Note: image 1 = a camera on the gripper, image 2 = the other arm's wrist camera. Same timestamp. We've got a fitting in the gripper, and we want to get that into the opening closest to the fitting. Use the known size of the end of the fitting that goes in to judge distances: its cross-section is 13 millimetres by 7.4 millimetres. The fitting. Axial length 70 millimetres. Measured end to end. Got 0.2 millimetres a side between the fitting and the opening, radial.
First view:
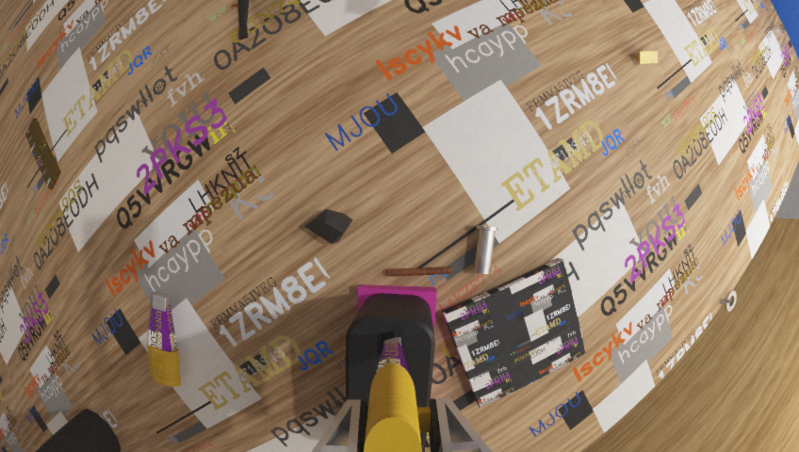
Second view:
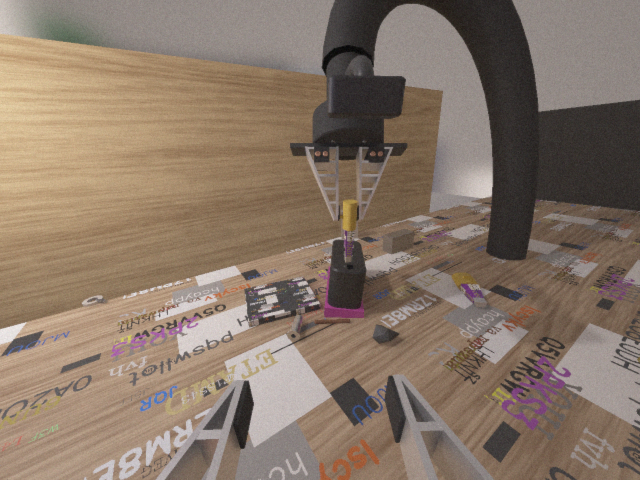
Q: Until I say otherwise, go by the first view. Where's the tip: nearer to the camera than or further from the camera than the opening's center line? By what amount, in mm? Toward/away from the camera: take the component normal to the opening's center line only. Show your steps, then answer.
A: The first view: tip at (392, 349), opening at (385, 343)
The second view: tip at (347, 260), opening at (350, 266)
Let g be the gap along the axis, d the offset away from the first view's camera, and s the offset to the right in the first view
s ≈ 3.8 mm
In the first view it looks 1.7 mm out along the axis: 0.38 g + 0.92 d - 0.03 s = 1.7
In the second view it looks 7.1 mm out along the axis: 0.9 g + 0.44 d + 0.03 s = 7.1
Solving: g = 8.5 mm, d = -1.5 mm
=> 1.5 mm nearer

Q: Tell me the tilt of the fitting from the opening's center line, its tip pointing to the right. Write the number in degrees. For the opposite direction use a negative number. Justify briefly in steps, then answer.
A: Tip at (392, 349)
50 mm back along its center line: (392, 415)
If it were straight, that would be at (381, 409)
The difference has a component of 12.6 px to the right
At about 3.21 px/mm, that's 12.6 / 3.21 = 3.9 mm
Its back end leans asin(3.9 / 50) = 4° that way, so its tip points to the left
=> -4

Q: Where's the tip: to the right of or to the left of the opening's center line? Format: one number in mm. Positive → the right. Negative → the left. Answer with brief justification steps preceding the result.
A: Tip at (392, 349), opening at (385, 343)
Gap along the axis ≈ 8.6 mm
Pushed straight in, it lands at (393, 342)
Its miss has a component of 8.1 px to the right
Scale that way ≈ 2.13 px/mm
Offset = 8.1 / 2.13 = 3.8 mm
=> 3.8

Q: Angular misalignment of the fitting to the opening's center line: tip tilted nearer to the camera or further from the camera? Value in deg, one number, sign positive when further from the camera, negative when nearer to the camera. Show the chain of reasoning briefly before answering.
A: Tip at (392, 349)
50 mm back along its center line: (392, 415)
If it were straight, that would be at (381, 409)
The difference has a component of 3.9 px further from the camera
At about 2.54 px/mm, that's 3.9 / 2.54 = 1.5 mm
Its back end leans asin(1.5 / 50) = 2° that way, so its tip points nearer to the camera
=> -2
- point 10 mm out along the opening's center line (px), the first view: (383, 352)
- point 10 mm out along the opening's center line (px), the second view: (351, 259)
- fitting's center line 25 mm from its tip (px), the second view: (348, 240)
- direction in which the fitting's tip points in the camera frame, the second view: [0.00, 0.95, 0.31]
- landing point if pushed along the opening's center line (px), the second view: (347, 266)
